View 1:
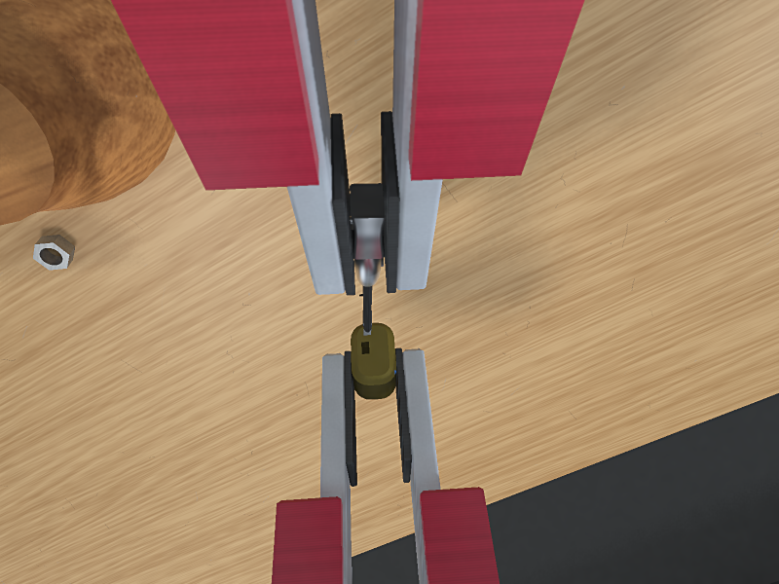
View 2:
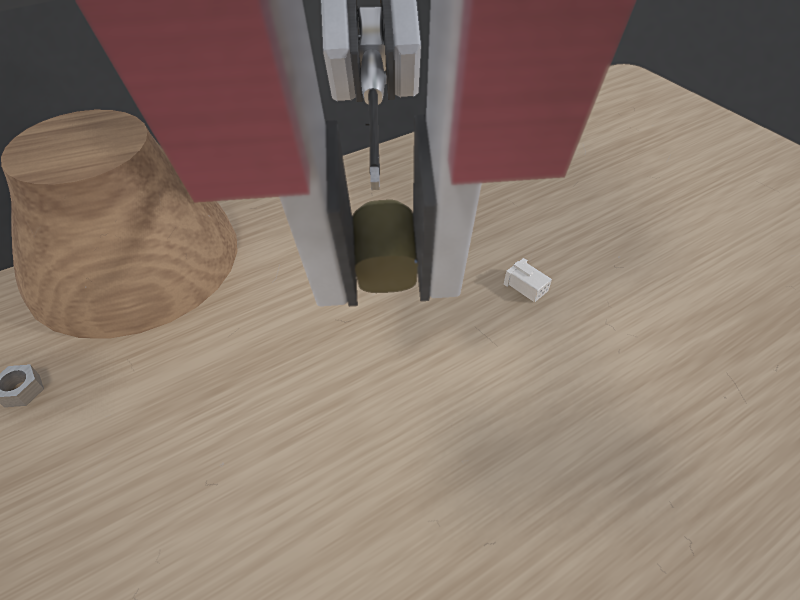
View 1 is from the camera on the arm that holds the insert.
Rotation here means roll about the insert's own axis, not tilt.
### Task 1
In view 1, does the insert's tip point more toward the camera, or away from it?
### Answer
away
